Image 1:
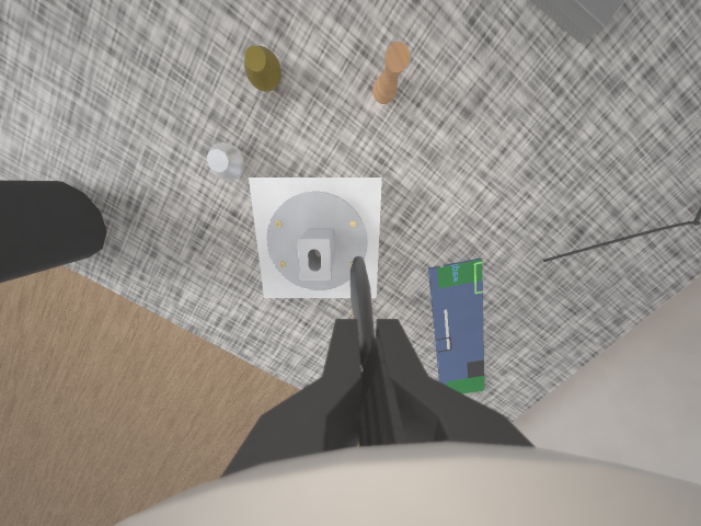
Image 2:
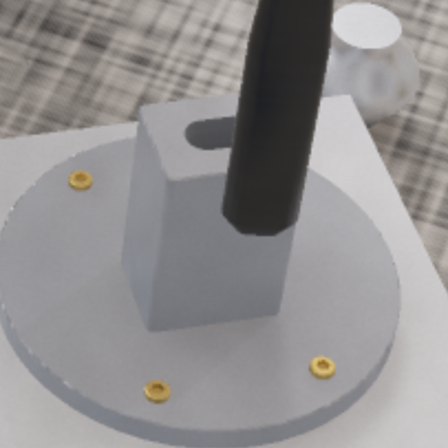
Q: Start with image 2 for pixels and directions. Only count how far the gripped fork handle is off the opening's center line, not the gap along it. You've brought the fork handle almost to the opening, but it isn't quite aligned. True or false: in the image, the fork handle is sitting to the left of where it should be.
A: False

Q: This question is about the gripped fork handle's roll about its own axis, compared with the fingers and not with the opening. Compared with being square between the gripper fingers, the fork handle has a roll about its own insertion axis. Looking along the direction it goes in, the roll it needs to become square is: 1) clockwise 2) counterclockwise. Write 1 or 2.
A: 2

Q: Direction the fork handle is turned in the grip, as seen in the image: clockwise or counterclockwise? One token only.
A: clockwise

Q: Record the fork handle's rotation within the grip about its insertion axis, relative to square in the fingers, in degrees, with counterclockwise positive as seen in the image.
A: -16°

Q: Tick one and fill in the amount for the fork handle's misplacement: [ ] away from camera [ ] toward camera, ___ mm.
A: Toward camera, 27 mm

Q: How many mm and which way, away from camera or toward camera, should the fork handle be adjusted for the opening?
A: 27 mm away from the camera.

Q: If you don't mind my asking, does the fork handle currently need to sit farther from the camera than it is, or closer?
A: farther

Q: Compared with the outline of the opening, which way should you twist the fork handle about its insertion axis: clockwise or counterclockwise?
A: Twist it counterclockwise.
